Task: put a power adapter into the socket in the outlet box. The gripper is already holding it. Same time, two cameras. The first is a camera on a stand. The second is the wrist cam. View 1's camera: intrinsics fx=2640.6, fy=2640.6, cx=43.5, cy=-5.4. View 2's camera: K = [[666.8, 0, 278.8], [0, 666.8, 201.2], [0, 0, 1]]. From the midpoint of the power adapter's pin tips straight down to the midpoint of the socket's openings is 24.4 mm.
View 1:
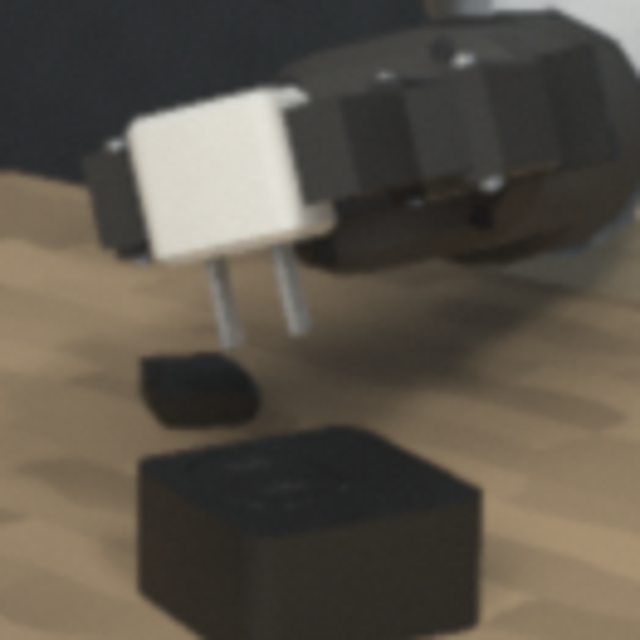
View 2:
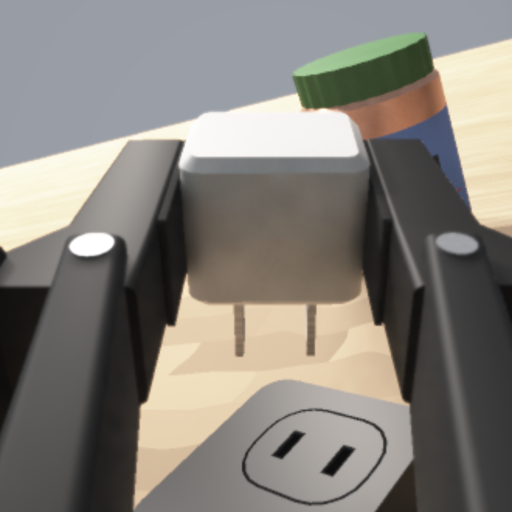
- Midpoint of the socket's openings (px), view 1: [266, 477]
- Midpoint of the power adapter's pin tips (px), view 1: [268, 341]
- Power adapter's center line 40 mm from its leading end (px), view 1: [217, 115]
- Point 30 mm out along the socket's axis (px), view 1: [268, 309]
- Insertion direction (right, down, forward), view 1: [0.01, 0.99, 0.15]
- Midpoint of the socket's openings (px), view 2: [312, 452]
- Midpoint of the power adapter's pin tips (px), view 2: [275, 346]
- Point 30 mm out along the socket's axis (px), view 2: [265, 319]
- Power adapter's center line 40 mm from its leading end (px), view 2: [274, 143]
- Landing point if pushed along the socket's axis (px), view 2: [312, 452]
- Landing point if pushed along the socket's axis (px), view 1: [267, 476]
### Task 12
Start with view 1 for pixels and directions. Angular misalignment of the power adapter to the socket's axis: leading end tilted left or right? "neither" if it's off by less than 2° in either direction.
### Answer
Right
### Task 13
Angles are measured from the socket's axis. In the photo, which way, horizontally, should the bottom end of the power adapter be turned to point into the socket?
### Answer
Left
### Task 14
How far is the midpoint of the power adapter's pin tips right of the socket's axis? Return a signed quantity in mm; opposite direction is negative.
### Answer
0
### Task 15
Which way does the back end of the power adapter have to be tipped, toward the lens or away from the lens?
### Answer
Toward the lens
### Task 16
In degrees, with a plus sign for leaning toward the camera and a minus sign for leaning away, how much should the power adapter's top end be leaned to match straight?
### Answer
+14°
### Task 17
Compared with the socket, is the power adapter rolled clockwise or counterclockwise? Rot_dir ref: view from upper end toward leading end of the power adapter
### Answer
Counterclockwise
